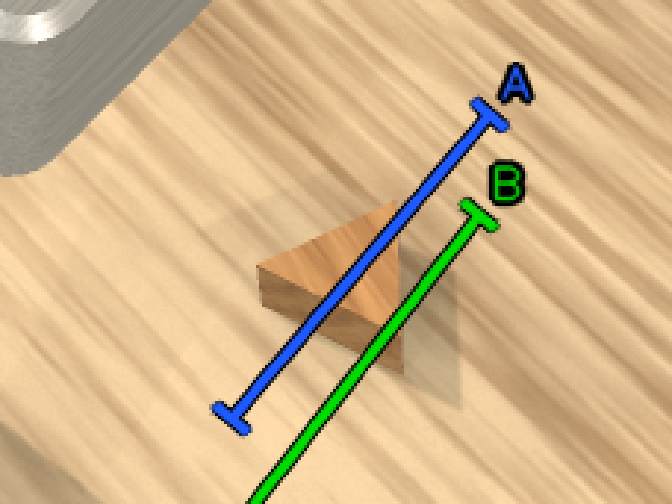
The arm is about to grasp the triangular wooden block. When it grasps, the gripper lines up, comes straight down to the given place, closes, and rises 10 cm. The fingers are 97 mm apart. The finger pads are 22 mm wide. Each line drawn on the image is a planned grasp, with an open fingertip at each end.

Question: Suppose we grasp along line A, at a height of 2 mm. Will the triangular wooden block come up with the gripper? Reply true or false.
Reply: true
